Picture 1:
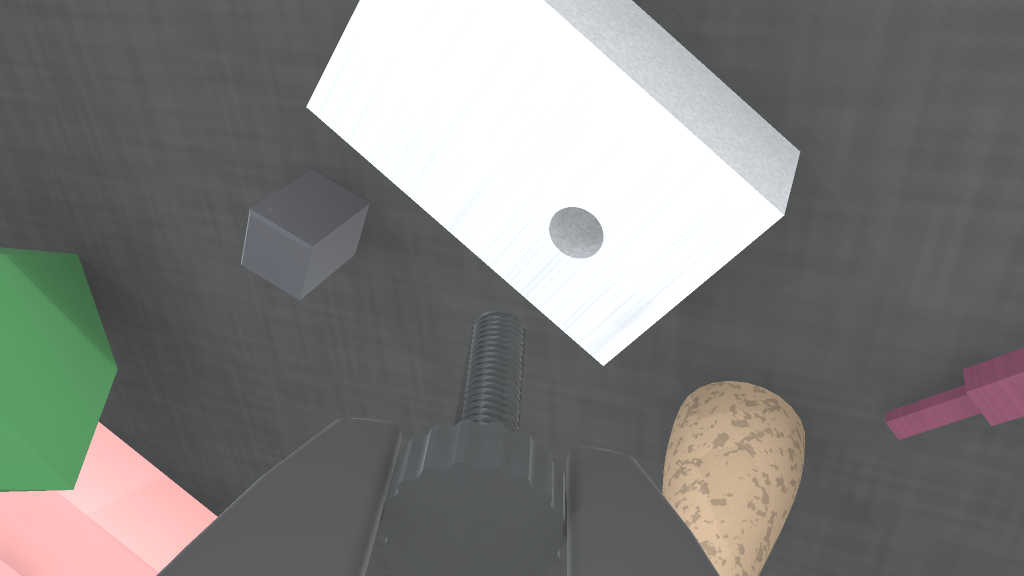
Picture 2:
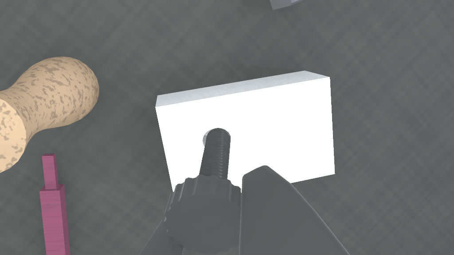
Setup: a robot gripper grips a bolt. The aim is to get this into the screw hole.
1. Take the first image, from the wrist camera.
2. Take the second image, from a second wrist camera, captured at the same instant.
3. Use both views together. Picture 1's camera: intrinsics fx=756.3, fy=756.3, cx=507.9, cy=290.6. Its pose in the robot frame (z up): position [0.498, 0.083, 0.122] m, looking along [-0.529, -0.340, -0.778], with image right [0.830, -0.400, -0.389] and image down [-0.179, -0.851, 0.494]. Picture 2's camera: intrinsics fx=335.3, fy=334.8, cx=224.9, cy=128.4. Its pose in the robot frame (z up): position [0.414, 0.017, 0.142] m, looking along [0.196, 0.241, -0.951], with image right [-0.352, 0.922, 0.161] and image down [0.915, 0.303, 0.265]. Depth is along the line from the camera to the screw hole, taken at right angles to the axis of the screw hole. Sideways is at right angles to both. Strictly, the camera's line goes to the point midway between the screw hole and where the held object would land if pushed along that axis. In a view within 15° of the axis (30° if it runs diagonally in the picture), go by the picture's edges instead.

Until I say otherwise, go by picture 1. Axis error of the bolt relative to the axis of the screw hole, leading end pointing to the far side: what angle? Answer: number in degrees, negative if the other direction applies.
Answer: +12
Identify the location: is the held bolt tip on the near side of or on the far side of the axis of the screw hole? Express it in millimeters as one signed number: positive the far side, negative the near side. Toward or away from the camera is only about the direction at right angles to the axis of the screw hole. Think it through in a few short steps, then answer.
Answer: Picture 1: leading end at [499, 331], screw hole at [575, 233]
Picture 2: leading end at [218, 137], screw hole at [214, 140]
Let g be the gap along the axis, d the offset away from picture 1's camera, and s the offset to the right in picture 1
s ≈ -0.5 mm
In picture 1 it looks 17.9 mm out along the axis: 0.54 g + 0.84 d = 17.9
In picture 2 it looks -0.1 mm out along the axis: 0.32 g - 0.94 d - 0.13 s = -0.1
Solving: g = 21.5 mm, d = 7.5 mm
Answer: +7.5
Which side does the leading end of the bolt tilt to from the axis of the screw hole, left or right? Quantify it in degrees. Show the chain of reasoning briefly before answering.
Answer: Leading end at [499, 331]
30 mm back along its center line: [479, 480]
If it were straight, that would be at [393, 472]
The difference has a component of 72.8 px right
At about 8.93 px/mm, that's 72.8 / 8.93 = 8.2 mm
Its back end leans asin(8.2 / 30) = 16° that way, so its leading end points left
Answer: Left, 16°
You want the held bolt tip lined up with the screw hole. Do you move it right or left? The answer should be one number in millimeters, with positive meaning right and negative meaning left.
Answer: +0.5
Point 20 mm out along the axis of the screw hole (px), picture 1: [530, 295]
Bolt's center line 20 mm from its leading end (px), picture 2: [213, 176]
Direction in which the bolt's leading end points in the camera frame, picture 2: [0.06, -0.50, 0.86]
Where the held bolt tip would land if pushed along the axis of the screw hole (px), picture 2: [210, 121]
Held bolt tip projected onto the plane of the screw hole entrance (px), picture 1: [550, 262]
